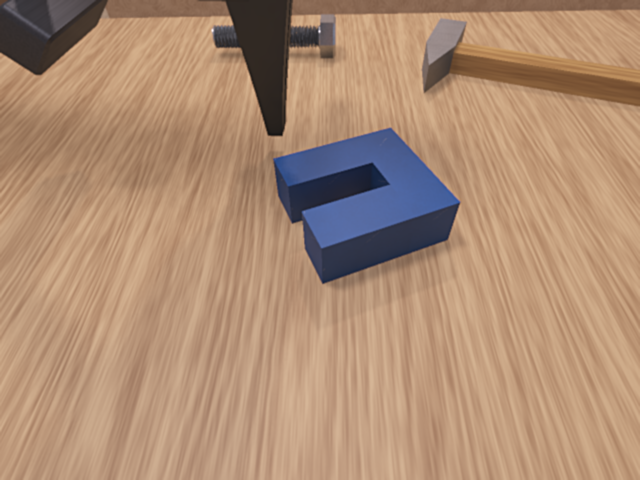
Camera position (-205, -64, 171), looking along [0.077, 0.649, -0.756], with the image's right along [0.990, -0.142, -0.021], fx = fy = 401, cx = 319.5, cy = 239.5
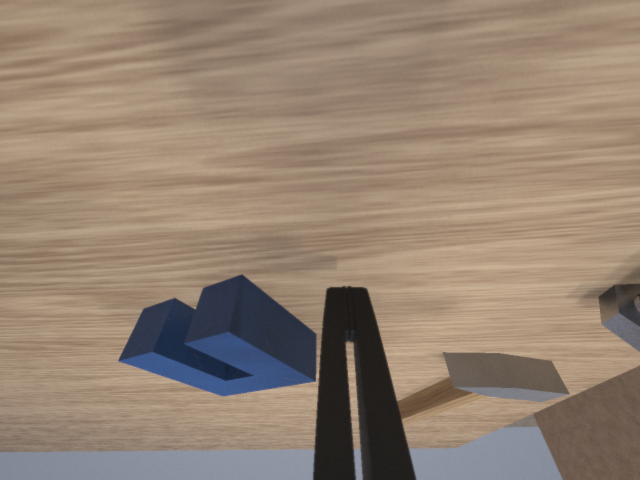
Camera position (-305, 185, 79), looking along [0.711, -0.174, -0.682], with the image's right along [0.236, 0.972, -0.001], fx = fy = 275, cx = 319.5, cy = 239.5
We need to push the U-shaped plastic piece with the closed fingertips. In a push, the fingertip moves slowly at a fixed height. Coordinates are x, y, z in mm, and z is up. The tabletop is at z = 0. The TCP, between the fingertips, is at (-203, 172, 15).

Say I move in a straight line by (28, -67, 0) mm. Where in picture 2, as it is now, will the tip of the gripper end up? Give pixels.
(232, 335)

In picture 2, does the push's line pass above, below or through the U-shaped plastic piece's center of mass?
Above it

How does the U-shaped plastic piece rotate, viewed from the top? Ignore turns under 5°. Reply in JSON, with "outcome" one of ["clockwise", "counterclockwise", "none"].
{"outcome": "counterclockwise"}
